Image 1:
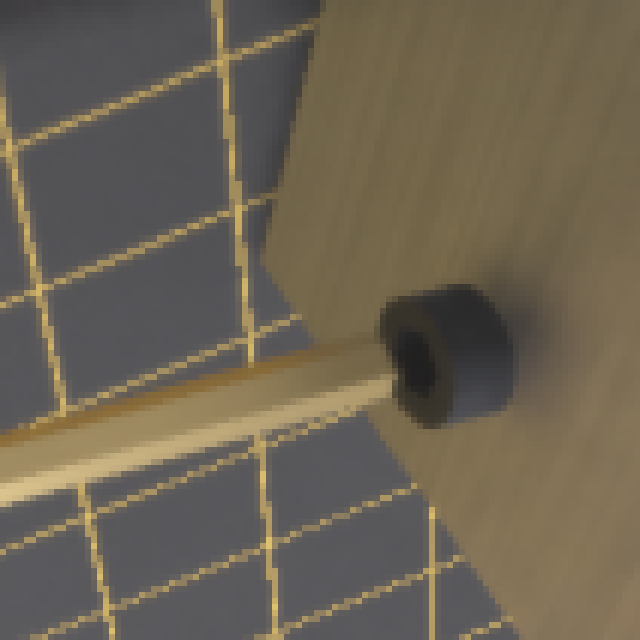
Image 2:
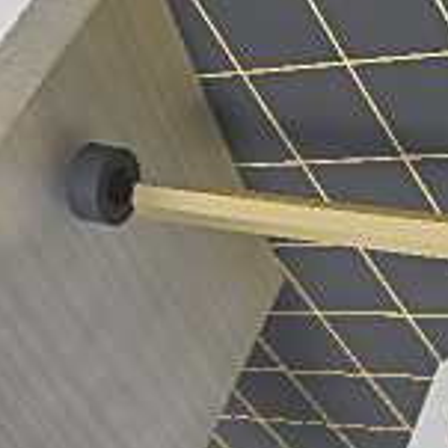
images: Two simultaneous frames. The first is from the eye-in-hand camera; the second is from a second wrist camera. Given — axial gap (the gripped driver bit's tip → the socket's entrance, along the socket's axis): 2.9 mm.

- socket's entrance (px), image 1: (414, 363)
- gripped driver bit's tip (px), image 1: (381, 363)
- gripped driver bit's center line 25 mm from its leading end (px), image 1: (43, 457)
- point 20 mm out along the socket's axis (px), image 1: (149, 428)
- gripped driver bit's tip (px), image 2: (141, 196)
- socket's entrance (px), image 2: (119, 187)
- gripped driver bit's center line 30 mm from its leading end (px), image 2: (361, 226)
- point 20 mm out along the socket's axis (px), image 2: (261, 211)
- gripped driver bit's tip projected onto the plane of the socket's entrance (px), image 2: (121, 193)
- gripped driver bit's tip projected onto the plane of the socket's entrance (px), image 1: (419, 354)
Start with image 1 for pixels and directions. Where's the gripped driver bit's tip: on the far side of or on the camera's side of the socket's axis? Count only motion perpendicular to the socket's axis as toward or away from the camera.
camera's side
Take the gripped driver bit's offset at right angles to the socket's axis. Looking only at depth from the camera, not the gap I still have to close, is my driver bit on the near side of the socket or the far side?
It's on the near side.
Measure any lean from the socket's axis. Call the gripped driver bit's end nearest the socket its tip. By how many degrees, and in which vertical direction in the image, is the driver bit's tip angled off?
2° up
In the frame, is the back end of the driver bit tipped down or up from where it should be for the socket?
down
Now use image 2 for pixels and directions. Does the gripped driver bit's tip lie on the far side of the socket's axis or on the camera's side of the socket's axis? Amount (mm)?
far side, 1 mm
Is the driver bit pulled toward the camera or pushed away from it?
pushed
